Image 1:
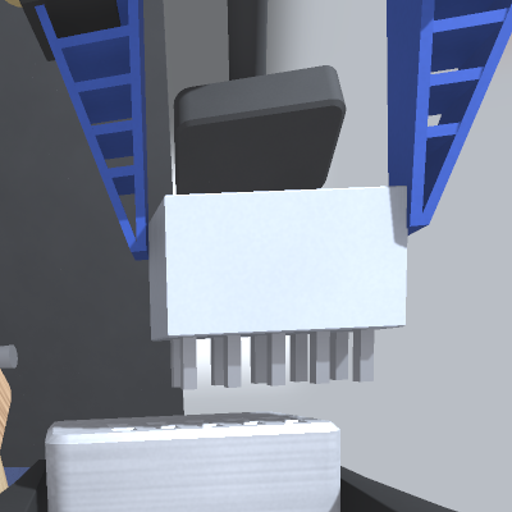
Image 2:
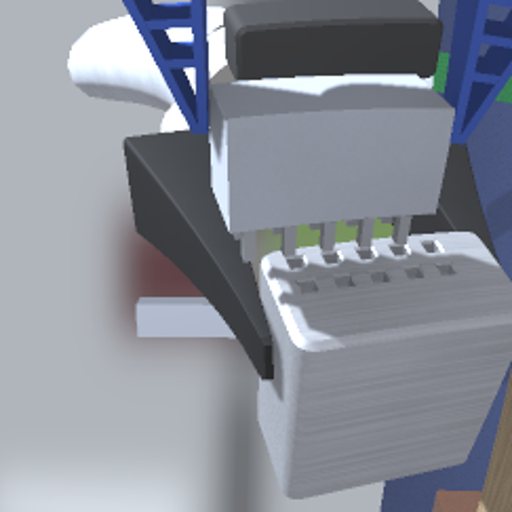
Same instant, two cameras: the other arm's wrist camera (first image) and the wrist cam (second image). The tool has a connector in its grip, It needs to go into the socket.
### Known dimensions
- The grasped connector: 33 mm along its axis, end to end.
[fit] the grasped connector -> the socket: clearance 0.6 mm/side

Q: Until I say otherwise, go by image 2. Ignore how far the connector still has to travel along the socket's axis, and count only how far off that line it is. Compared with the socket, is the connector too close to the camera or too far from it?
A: Too close

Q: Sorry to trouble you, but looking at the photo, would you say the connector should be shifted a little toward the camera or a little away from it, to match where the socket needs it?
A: away

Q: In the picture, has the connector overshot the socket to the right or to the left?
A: It has overshot to the left.

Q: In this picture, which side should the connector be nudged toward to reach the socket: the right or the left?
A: It should be nudged toward the right.

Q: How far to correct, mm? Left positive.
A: -11.8 mm

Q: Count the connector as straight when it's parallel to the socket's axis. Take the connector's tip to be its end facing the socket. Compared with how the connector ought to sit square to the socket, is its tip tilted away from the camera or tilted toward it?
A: Toward it

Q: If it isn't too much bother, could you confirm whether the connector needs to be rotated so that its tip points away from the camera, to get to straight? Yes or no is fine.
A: Yes

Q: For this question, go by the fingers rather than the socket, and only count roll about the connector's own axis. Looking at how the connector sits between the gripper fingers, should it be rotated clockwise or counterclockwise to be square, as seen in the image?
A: Clockwise

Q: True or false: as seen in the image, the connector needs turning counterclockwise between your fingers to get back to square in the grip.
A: False
